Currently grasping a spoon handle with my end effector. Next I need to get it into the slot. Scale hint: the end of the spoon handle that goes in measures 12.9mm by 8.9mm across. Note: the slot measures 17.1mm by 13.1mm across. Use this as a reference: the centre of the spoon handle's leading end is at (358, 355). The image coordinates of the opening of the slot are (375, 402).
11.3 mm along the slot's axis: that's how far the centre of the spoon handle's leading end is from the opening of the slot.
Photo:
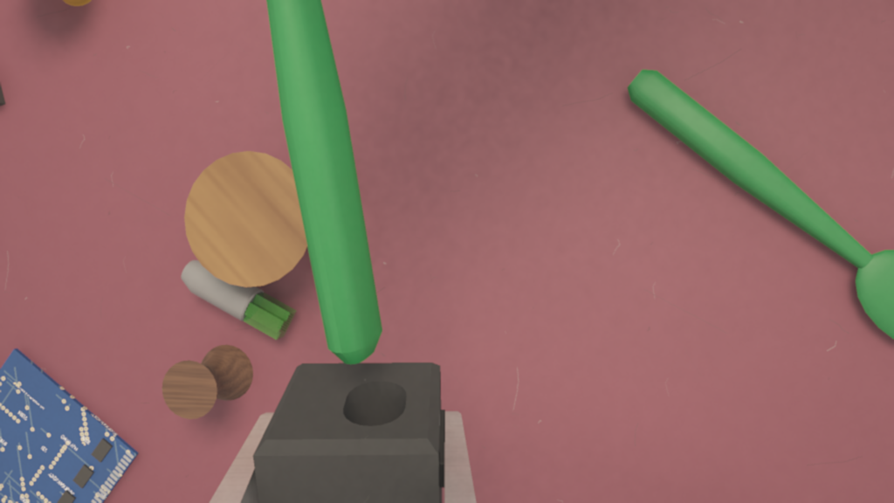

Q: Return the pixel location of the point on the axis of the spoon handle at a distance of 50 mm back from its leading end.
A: (314, 110)
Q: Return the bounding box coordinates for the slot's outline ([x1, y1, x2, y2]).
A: [343, 381, 406, 425]
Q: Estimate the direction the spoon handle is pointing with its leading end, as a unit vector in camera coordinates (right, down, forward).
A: [0.11, 0.94, 0.32]
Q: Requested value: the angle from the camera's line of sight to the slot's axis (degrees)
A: 58°
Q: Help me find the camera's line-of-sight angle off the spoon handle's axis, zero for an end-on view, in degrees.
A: 63°
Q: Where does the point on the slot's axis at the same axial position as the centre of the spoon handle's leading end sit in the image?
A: (372, 354)
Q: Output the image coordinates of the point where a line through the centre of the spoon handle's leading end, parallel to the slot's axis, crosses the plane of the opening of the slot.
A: (361, 402)
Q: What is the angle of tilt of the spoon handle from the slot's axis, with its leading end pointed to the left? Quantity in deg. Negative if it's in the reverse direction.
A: -6
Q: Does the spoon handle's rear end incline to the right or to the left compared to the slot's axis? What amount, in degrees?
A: left, 6°
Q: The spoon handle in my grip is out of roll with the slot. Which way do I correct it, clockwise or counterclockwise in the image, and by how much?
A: Counterclockwise, by 29°.
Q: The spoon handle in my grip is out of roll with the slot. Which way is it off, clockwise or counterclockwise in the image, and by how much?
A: Clockwise, by 29°.
